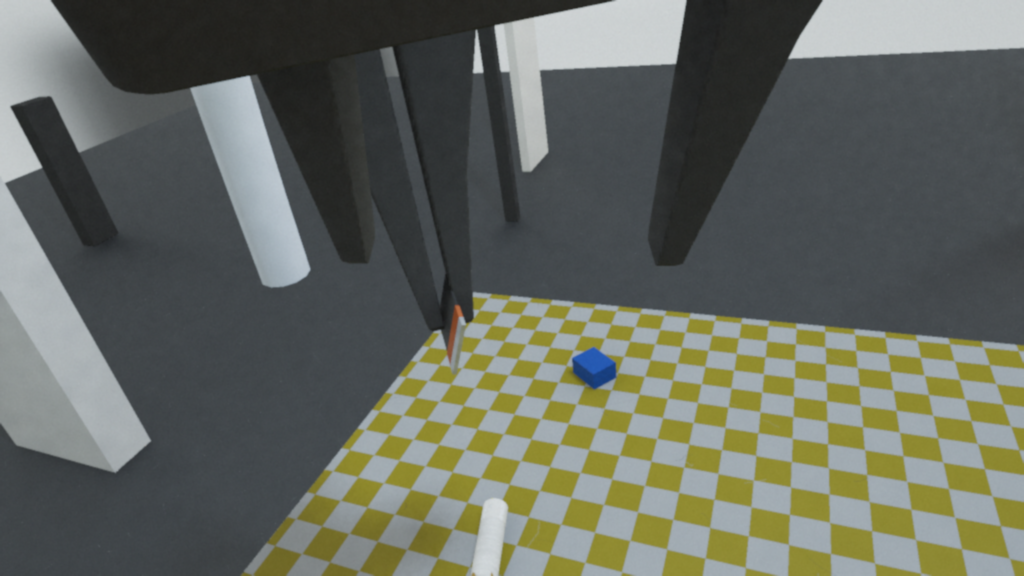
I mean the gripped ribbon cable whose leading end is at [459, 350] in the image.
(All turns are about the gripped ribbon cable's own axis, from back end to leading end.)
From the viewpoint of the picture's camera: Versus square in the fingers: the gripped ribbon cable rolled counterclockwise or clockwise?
clockwise

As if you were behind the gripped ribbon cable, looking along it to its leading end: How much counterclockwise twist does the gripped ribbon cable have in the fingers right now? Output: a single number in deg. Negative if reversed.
18
